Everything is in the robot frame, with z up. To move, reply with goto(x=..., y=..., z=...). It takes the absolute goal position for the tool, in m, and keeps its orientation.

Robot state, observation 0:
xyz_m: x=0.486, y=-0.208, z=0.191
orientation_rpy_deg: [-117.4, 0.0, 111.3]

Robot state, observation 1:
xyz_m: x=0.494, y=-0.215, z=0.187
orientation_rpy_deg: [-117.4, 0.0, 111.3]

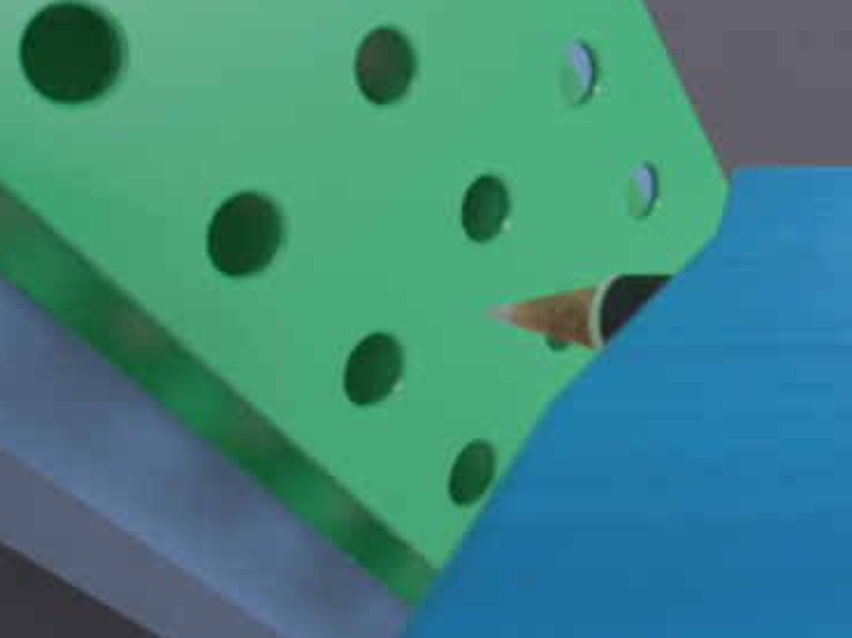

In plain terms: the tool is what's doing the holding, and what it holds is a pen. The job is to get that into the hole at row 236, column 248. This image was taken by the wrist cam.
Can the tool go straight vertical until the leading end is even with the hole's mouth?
goto(x=0.494, y=-0.215, z=0.161)

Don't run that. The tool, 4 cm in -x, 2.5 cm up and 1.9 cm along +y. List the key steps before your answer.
Now at x=0.494, y=-0.215, z=0.187
Move by x=-0.040, y=0.019, z=0.025
x: 0.494 - 0.040 = 0.454
y: -0.215 + 0.019 = -0.196
z: 0.187 + 0.025 = 0.212
=> goto(x=0.454, y=-0.196, z=0.212)

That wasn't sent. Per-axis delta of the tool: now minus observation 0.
x=0.008, y=-0.007, z=-0.004
